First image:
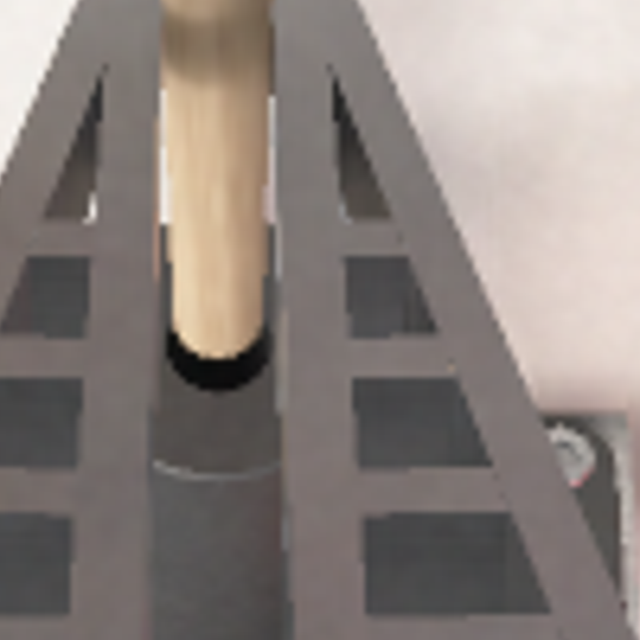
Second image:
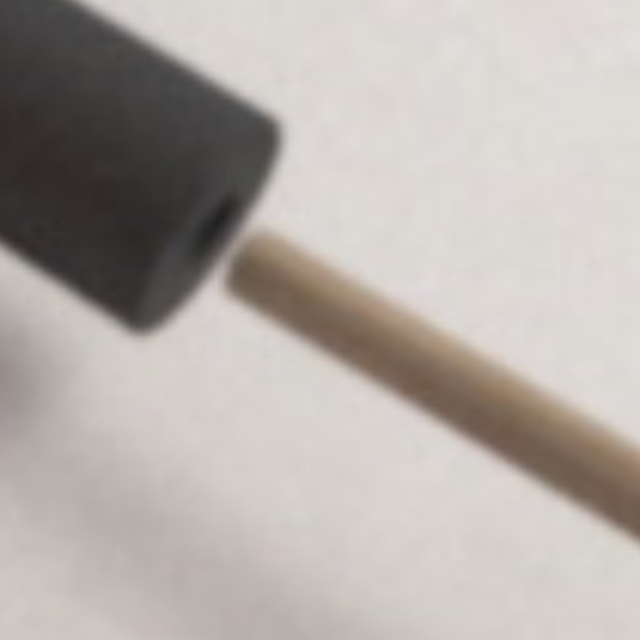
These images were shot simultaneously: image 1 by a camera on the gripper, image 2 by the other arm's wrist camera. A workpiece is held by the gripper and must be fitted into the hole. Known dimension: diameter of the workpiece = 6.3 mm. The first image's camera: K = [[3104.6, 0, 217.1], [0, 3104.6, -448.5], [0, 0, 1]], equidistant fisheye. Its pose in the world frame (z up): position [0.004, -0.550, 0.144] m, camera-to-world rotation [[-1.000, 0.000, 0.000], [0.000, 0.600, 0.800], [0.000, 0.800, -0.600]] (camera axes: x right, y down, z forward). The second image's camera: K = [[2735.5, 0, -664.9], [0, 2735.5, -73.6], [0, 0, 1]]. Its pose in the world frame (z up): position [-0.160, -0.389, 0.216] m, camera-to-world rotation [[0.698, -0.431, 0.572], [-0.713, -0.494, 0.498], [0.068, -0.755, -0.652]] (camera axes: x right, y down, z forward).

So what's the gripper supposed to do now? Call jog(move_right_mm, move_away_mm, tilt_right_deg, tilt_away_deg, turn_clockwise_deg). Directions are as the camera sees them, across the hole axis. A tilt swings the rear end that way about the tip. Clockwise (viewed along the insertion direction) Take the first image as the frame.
jog(0.1, -0.8, 0, 2, 0)
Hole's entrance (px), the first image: (218, 343)
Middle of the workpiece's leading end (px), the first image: (217, 317)
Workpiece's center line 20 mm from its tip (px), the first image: (217, 210)
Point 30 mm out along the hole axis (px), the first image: (218, 164)
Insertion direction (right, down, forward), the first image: [0.00, 0.60, 0.80]
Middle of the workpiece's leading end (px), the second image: (240, 257)
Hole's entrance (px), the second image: (211, 231)
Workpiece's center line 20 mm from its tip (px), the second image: (474, 396)
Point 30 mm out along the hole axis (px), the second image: (562, 452)
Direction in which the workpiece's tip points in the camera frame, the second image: [-0.72, -0.46, 0.52]
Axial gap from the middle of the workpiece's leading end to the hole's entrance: 2.9 mm
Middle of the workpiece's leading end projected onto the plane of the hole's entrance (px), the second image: (209, 238)
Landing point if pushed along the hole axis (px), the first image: (217, 332)
